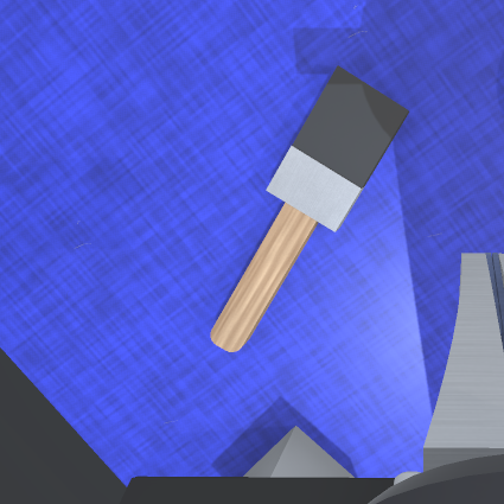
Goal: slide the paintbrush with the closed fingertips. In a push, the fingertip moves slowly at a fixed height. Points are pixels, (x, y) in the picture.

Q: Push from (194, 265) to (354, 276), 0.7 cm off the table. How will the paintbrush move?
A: It slides, and turns counterclockwise by about 45° (seen from above).
